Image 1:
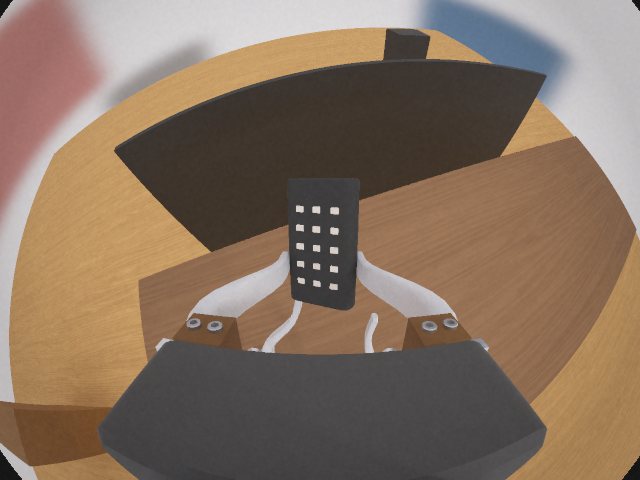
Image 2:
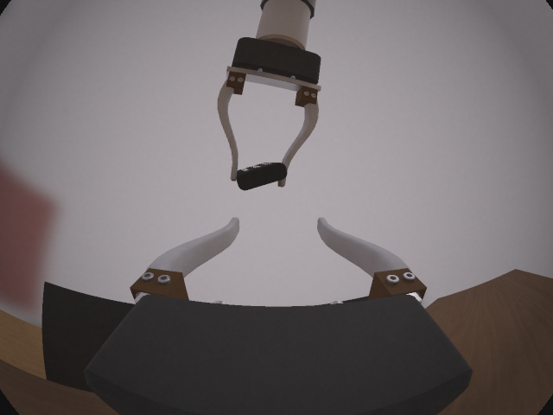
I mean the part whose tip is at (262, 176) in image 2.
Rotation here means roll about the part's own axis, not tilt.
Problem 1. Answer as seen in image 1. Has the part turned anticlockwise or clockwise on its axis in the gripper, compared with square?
Clockwise

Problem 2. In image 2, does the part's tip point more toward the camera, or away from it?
Toward
